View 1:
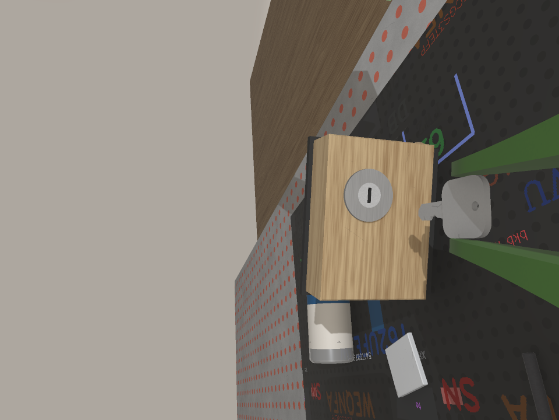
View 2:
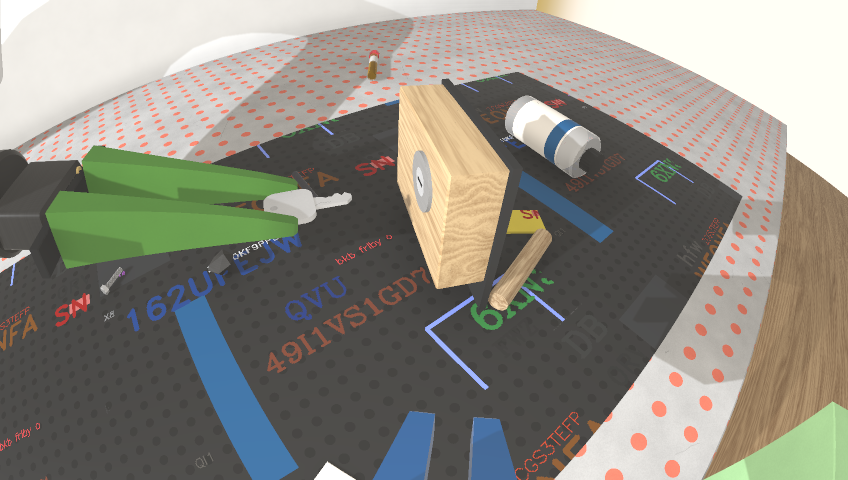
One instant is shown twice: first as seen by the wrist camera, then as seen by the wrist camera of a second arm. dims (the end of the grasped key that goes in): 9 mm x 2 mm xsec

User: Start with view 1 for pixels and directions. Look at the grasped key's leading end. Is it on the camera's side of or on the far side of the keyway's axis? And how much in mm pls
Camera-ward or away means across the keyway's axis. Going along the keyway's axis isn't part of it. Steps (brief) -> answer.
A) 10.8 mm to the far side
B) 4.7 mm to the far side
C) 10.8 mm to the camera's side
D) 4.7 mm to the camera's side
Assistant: View 1: tip at (420,213), keyway at (369,195)
View 2: tip at (351,196), keyway at (419,181)
Let g be the gap along the axis, d the offset away from view 1's camera, and s the offset downward in view 1
s ≈ 9.8 mm
In view 1 it looks 25.4 mm out along the axis: 0.47 g + 0.88 d - 0.04 s = 25.4
In view 2 it looks 36.8 mm out along the axis: 0.97 g + 0.13 d + 0.19 s = 36.8
Solving: g = 34.6 mm, d = 10.8 mm
Answer: A

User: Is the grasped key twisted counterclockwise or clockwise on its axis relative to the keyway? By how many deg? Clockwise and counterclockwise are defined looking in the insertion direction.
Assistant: counterclockwise, 2°

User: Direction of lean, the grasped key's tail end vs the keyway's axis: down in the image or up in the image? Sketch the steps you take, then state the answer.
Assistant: Tip at (420,213)
30 mm back along its center line: (459,208)
If it were straight, that would be at (460,215)
The difference has a component of 6.8 px up in the image
At about 2.25 px/mm, that's 6.8 / 2.25 = 3.0 mm
Its tail end leans asin(3.0 / 30) = 6° that way, so its tip points down in the image
Answer: up

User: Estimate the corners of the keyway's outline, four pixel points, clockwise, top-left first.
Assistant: (368,187), (371,187), (370,203), (367,202)

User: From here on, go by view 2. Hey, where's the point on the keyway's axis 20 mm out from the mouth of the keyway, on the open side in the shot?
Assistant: (381,186)

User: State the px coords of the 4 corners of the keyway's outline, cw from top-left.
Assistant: (417,175), (422,185), (422,188), (417,178)

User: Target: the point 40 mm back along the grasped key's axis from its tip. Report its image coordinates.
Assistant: (276,210)

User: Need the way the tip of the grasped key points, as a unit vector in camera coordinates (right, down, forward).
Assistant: [0.92, -0.19, 0.34]

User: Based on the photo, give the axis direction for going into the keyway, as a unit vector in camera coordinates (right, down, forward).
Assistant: [0.96, -0.14, 0.26]

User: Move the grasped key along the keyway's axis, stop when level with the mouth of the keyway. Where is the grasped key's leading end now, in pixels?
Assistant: (414,189)

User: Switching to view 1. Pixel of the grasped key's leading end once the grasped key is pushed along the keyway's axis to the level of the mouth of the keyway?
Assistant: (385,211)
